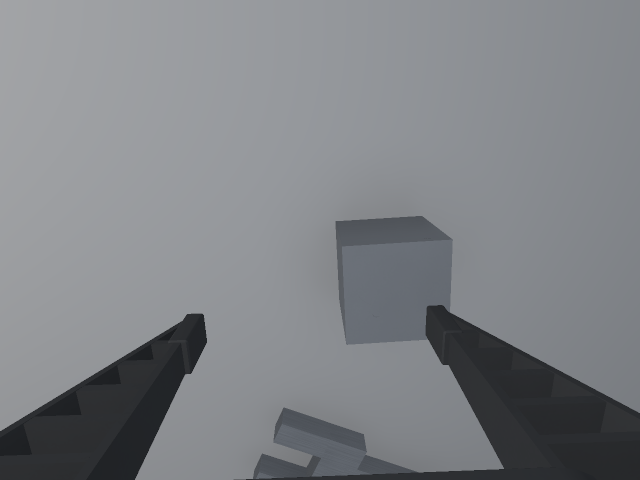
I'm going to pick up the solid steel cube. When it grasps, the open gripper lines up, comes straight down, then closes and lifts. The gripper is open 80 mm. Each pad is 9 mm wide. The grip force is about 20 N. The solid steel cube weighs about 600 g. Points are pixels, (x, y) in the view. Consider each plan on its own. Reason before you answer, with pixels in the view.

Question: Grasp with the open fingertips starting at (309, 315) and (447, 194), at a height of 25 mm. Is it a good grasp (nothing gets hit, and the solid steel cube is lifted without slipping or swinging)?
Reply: Way in: clear.
The fingers overlap it by 18 mm from their tips.
They meet a corner or a slope.
That's too steep for friction to hold.
Answer: No

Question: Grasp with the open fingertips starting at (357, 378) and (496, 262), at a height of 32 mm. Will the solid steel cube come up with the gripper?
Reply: Way in: clear.
The fingers overlap it by 11 mm from their tips.
They meet a corner or a slope.
That's too steep for friction to hold.
Answer: No

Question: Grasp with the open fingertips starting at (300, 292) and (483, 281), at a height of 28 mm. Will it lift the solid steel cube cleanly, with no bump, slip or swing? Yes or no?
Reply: Way in: clear.
The fingers overlap it by 14 mm from their tips.
Width at the pads: 42 mm
Once gripped, the pads press on it head-on.
Weight: about 600 g
Center of mass: (387, 274), 3 mm horizontally from the middle of where it's gripped
The pads can hold that.
Answer: Yes

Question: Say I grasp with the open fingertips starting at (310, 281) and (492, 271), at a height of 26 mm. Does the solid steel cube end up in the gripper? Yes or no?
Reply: Way in: clear.
The fingers overlap it by 16 mm from their tips.
Width at the pads: 42 mm
Once gripped, the pads press on it head-on.
Weight: about 600 g
Center of mass: (387, 274), 1 mm horizontally from the middle of where it's gripped
The pads can hold that.
Answer: Yes

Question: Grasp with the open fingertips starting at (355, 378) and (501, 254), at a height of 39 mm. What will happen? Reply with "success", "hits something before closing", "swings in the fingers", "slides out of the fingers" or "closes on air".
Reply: Way in: clear.
The fingers overlap it by 3 mm from their tips.
They meet a corner or a slope.
That's too steep for friction to hold.
Answer: slides out of the fingers

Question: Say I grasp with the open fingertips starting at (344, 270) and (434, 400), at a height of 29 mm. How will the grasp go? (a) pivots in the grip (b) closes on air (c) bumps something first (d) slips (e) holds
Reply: Way in: a finger hits the solid steel cube at (357, 275).
Answer: c
